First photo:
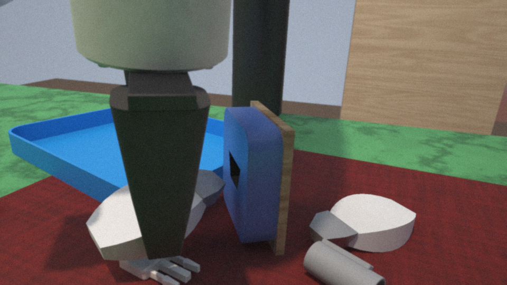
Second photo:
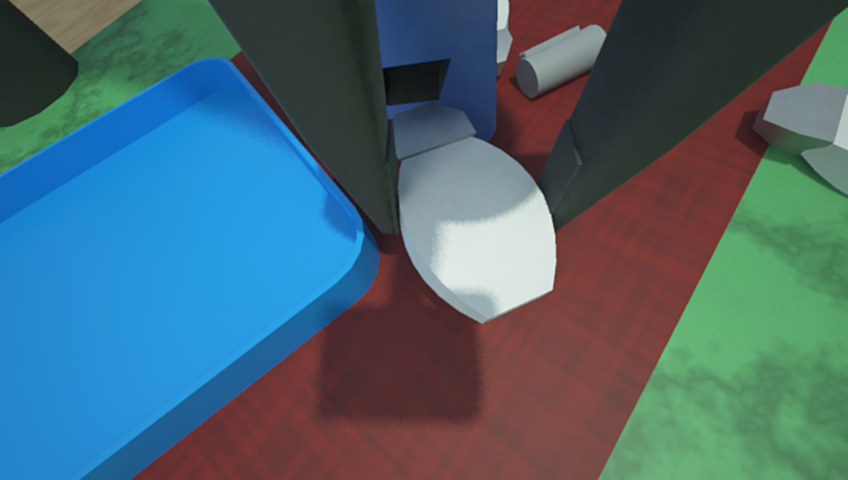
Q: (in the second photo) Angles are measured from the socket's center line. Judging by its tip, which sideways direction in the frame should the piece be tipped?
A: Right

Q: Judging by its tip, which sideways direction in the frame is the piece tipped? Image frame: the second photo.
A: Left

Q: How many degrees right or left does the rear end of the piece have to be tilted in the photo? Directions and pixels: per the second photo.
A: 25° left.

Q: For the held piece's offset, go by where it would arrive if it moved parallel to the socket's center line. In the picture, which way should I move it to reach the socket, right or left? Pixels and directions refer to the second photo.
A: left

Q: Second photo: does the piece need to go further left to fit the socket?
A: yes

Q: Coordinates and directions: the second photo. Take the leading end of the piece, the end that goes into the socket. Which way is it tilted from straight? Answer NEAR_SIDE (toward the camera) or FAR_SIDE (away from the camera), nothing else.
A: NEAR_SIDE

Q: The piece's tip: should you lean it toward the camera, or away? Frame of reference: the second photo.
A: away

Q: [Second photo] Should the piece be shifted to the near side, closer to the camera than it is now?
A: Yes

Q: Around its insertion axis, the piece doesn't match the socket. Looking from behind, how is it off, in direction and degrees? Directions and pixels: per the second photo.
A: Clockwise by 11°

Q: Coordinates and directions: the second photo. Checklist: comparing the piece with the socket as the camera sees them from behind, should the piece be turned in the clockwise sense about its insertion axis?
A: No

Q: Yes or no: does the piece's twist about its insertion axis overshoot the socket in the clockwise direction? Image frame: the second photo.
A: Yes
